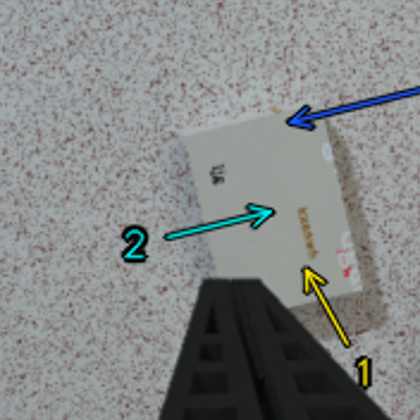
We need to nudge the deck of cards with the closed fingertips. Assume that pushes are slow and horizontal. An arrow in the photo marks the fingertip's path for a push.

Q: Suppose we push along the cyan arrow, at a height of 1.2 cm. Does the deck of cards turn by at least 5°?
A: No
